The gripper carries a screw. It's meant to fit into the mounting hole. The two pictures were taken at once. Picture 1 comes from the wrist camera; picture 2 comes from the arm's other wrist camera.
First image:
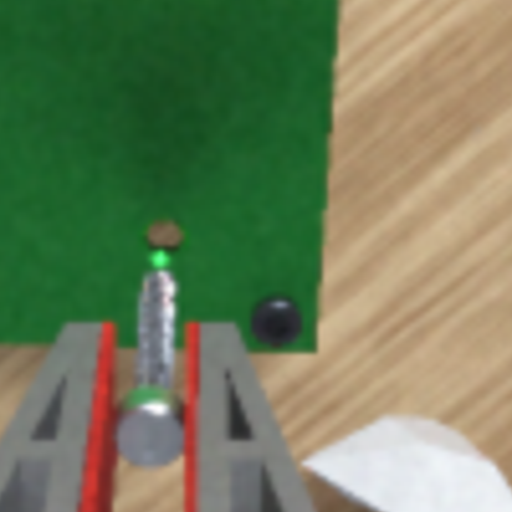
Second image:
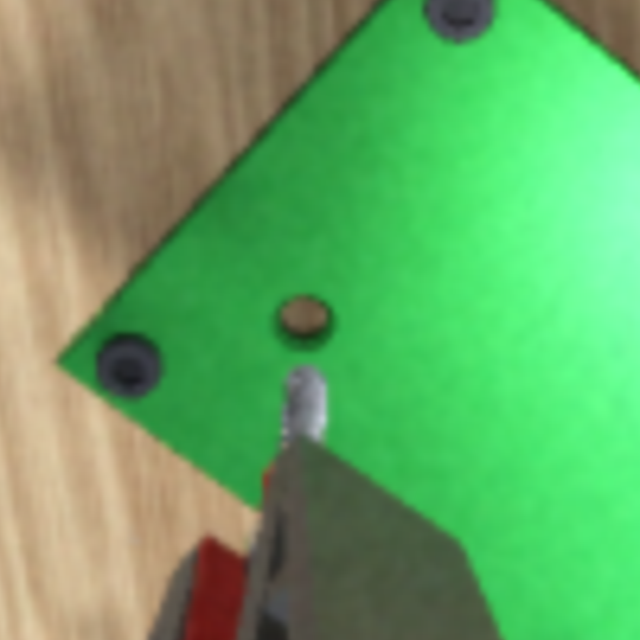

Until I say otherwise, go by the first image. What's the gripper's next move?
Shift the screw 0.6 mm away from the camera. Then slide it straight in.
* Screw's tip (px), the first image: (159, 283)
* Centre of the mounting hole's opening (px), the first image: (164, 241)
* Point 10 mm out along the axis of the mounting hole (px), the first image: (162, 282)
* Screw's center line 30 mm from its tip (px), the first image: (150, 437)
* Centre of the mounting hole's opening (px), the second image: (303, 324)
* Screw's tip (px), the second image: (306, 381)
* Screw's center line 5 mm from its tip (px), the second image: (304, 408)
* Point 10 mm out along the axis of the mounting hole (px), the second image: (299, 373)
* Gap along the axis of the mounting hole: 11.4 mm
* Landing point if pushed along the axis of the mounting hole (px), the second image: (310, 325)
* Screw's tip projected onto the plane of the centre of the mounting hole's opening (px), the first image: (161, 237)
